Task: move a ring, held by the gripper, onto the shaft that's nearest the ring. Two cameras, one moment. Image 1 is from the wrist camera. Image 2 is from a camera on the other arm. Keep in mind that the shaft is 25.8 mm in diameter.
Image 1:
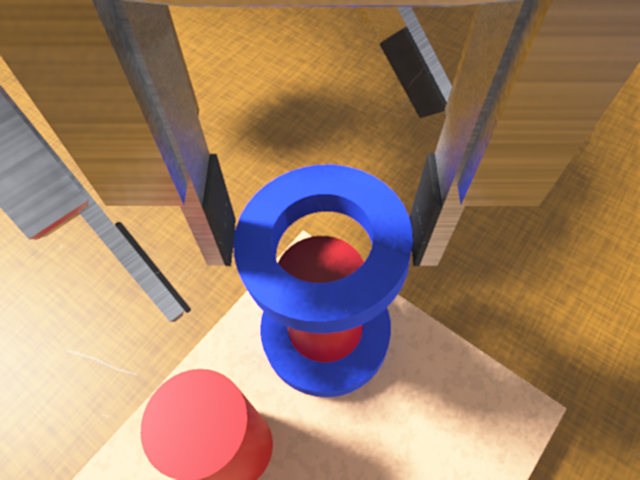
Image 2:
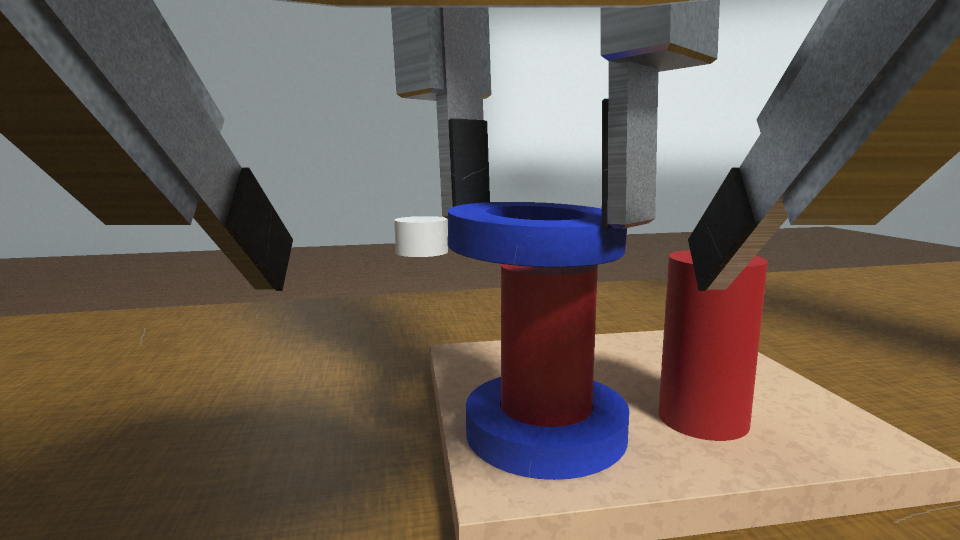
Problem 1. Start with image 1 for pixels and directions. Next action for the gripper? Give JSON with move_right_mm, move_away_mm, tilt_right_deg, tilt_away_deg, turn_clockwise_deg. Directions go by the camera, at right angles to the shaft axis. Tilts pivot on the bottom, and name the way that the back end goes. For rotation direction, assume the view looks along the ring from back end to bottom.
{"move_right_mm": -1.7, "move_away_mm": -4.3, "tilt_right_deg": 3, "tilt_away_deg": 0, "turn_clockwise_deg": 0}
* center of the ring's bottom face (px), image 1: (324, 252)
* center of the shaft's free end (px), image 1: (320, 275)
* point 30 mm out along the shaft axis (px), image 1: (314, 218)
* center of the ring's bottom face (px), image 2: (535, 246)
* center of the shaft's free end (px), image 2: (548, 264)
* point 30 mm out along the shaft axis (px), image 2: (550, 150)
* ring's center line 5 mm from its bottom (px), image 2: (536, 227)
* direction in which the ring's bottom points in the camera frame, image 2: [-0.03, 0.97, 0.24]
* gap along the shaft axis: 5.2 mm
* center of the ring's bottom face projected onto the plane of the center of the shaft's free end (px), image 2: (534, 266)
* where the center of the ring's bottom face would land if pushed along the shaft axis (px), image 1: (325, 261)
